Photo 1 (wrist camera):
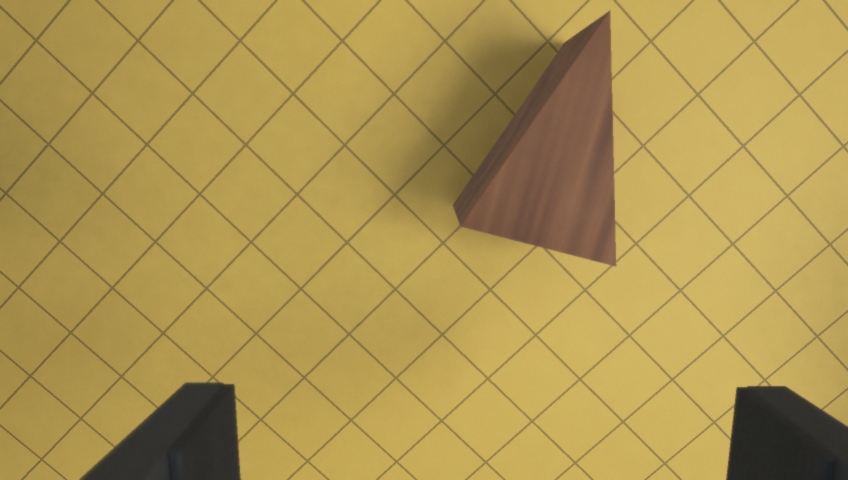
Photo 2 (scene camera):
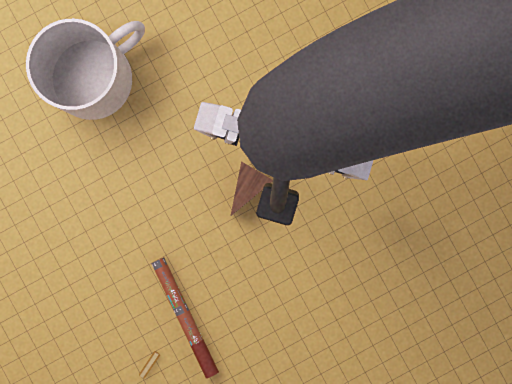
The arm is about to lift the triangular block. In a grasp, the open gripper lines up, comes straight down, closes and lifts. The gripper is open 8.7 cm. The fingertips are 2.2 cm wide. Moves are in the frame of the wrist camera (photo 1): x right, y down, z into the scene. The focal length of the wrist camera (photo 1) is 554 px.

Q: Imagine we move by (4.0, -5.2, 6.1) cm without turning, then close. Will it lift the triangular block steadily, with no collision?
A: Yes
